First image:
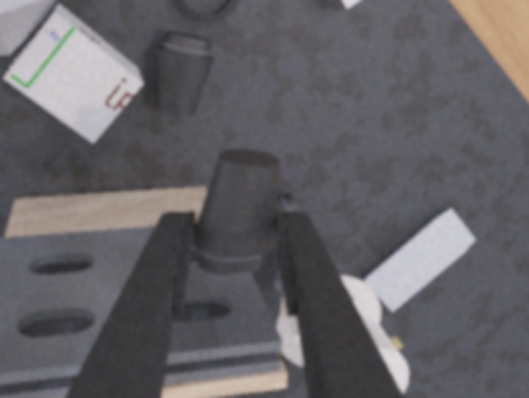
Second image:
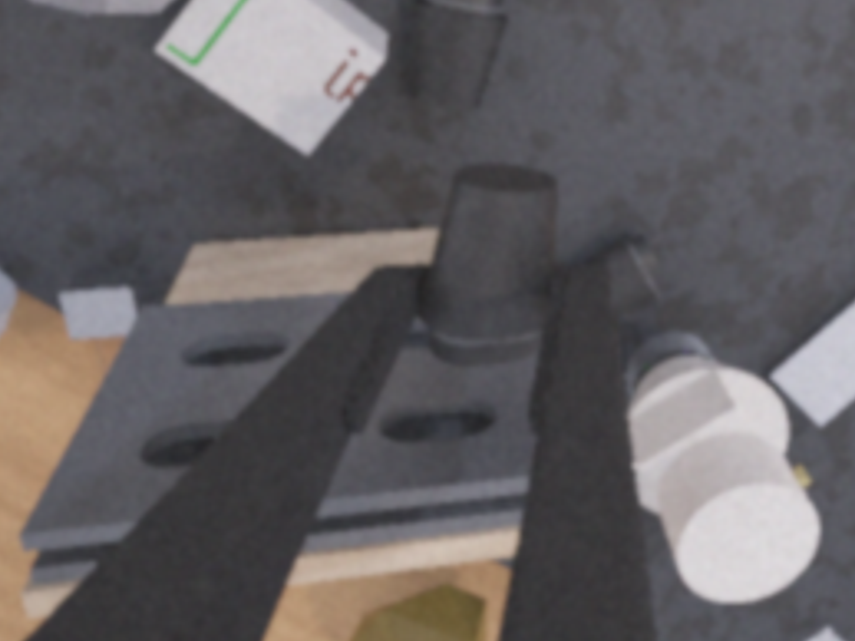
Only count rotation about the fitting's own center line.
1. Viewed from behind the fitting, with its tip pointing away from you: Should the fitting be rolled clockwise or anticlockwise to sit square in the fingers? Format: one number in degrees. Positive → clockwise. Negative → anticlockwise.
30
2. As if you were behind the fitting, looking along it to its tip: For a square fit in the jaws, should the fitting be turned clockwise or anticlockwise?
Clockwise
